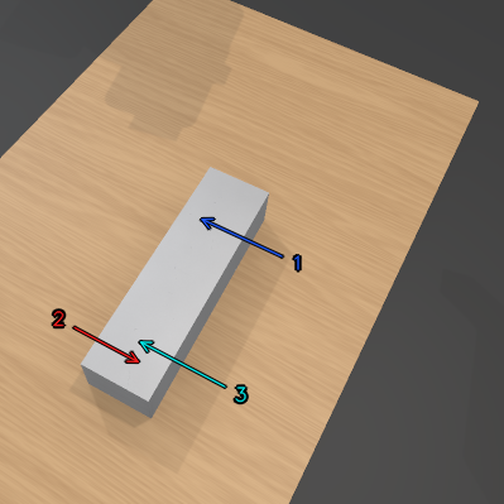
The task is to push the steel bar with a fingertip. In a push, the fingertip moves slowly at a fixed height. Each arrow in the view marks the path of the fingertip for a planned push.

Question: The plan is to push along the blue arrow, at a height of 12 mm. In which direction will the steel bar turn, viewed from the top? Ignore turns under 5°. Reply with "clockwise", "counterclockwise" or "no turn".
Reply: counterclockwise
